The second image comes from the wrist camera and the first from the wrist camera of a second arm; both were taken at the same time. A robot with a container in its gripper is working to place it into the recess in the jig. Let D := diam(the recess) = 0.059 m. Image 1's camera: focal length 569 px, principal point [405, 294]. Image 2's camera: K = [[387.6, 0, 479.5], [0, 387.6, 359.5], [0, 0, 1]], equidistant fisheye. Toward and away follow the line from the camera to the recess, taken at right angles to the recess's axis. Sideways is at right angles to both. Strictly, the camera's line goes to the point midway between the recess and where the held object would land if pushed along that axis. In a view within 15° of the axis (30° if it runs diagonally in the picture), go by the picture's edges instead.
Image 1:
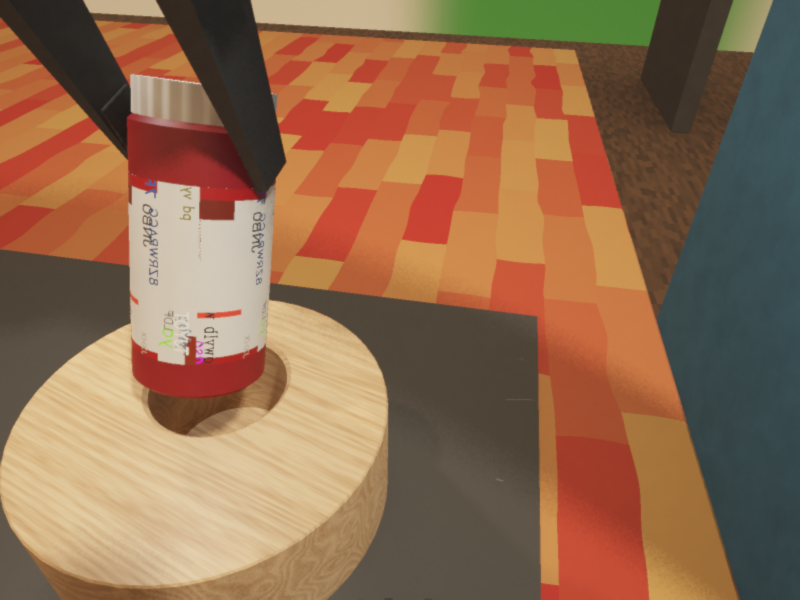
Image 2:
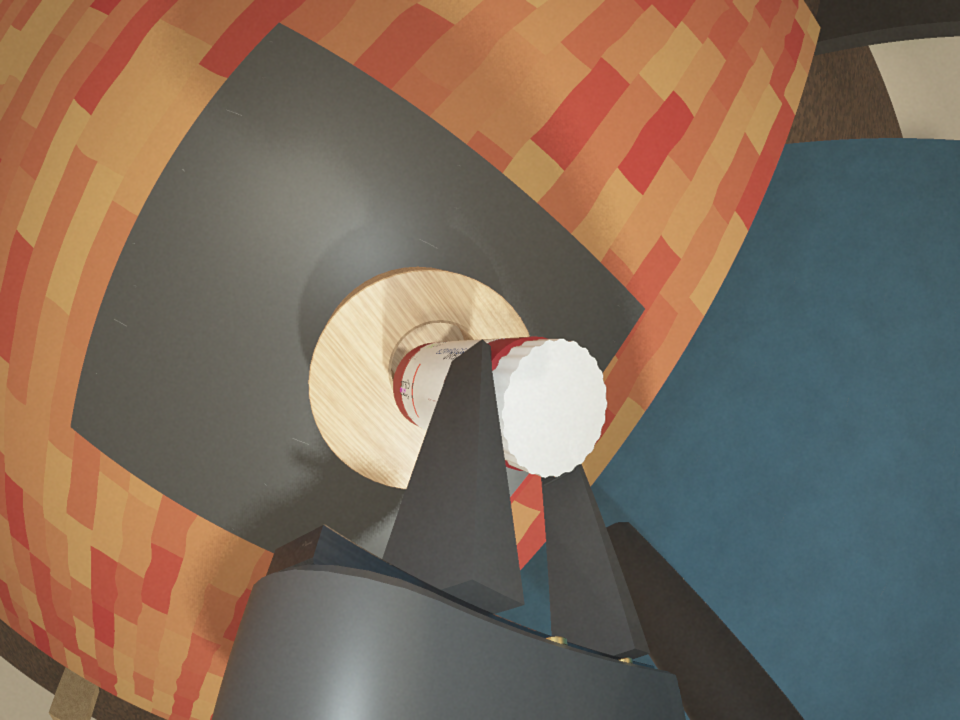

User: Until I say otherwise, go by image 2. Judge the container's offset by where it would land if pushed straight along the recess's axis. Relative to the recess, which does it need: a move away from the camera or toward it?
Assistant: toward
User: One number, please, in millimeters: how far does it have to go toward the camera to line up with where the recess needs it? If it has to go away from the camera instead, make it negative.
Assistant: +2.1 mm
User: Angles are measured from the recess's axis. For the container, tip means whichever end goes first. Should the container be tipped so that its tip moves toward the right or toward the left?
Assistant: Its tip should move toward the right.
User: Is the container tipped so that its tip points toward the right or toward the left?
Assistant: Its tip points toward the left.
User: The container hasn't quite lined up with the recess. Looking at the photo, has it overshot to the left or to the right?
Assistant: It has overshot to the left.
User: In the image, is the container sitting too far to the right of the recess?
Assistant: No
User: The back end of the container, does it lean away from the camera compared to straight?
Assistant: No
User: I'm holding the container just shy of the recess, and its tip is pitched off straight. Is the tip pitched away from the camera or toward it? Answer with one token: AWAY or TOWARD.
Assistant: AWAY
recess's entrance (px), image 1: [218, 380]
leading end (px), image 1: [200, 370]
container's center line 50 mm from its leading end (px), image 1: [203, 253]
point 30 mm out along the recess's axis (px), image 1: [205, 327]
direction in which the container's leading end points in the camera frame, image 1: [-0.13, 0.94, 0.31]
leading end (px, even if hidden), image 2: [432, 385]
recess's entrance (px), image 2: [438, 369]
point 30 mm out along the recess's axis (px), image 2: [448, 385]
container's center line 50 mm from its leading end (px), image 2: [473, 393]
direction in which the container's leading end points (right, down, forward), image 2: [-0.50, -0.02, 0.87]
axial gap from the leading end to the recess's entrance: 13.3 mm
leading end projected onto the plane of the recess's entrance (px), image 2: [429, 378]
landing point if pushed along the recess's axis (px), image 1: [206, 392]
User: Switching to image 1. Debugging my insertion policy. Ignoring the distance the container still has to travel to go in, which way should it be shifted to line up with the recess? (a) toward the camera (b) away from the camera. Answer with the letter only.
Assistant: b
